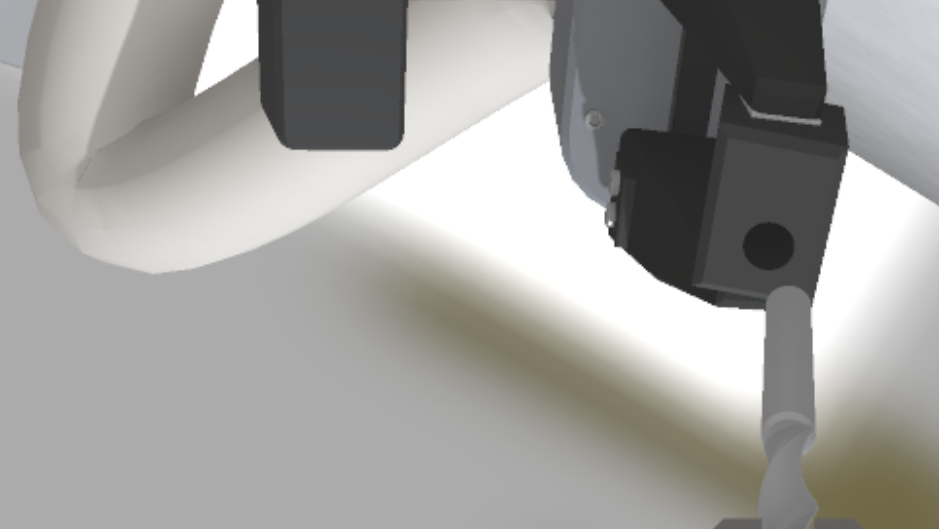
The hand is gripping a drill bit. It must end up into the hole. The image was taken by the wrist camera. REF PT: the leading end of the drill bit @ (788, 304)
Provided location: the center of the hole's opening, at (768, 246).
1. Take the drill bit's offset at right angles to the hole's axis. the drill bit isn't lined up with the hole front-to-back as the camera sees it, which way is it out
back, away from the camera
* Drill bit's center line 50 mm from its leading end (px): (788, 470)
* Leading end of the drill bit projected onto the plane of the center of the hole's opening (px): (788, 274)
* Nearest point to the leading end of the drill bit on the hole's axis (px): (767, 275)
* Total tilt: 0 degrees
